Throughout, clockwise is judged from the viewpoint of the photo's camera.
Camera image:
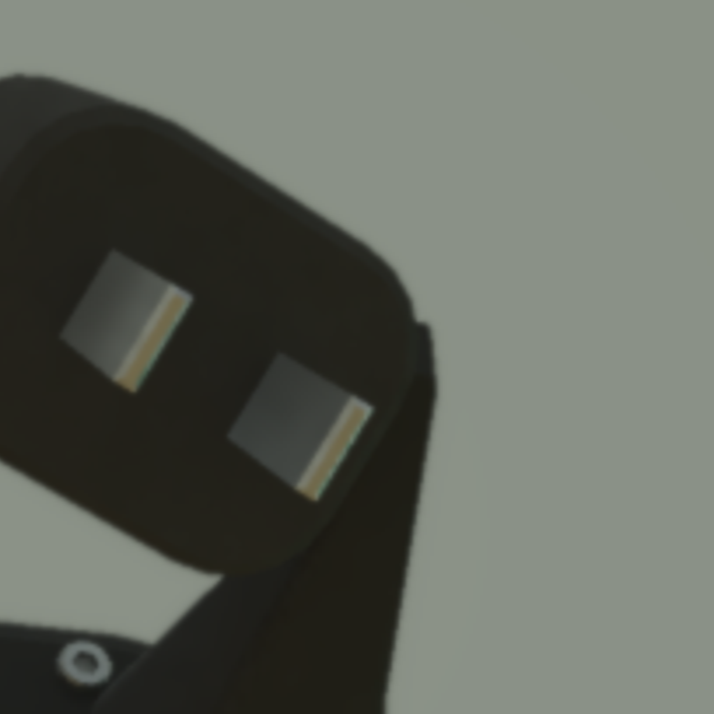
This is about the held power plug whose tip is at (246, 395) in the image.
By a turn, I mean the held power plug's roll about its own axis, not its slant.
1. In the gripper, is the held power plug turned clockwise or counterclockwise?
Clockwise
